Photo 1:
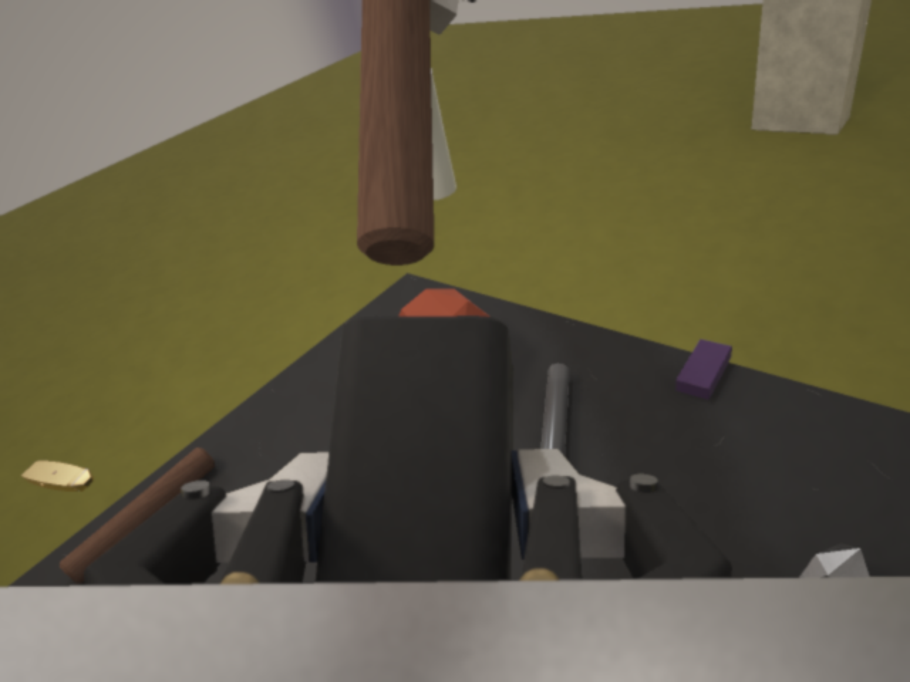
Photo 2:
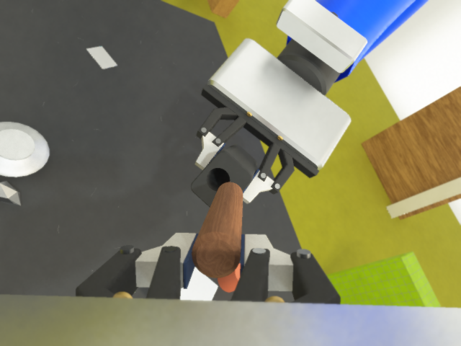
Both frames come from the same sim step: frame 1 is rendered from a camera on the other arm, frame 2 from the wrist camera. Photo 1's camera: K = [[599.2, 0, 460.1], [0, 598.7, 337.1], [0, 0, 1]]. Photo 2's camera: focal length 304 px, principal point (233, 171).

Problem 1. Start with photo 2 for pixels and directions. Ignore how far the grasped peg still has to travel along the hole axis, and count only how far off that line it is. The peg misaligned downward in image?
Yes
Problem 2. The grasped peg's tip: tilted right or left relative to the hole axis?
left
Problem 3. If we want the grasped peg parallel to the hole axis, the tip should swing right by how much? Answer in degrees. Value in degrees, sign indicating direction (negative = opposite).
+4
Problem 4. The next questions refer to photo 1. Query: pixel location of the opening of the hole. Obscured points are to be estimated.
(449, 348)
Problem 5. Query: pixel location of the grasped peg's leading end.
(396, 253)
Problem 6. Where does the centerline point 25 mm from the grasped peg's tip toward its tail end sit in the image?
(396, 158)
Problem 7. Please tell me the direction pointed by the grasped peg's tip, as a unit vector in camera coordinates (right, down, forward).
[0.03, 0.96, -0.29]
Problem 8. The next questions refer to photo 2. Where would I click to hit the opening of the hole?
(218, 179)
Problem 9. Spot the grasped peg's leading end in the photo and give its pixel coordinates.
(229, 194)
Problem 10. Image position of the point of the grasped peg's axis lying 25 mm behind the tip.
(227, 203)
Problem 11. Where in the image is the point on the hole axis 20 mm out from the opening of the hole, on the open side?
(213, 184)
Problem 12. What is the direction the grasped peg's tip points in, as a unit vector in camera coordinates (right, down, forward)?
[0.04, -0.15, 0.99]
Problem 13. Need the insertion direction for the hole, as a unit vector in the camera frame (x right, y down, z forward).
[0.12, -0.14, 0.98]
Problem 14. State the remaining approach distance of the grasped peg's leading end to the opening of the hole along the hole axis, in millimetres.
22 mm
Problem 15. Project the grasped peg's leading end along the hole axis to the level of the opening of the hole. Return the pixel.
(233, 188)
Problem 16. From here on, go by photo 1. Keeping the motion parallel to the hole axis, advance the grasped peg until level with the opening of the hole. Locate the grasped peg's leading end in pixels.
(389, 343)
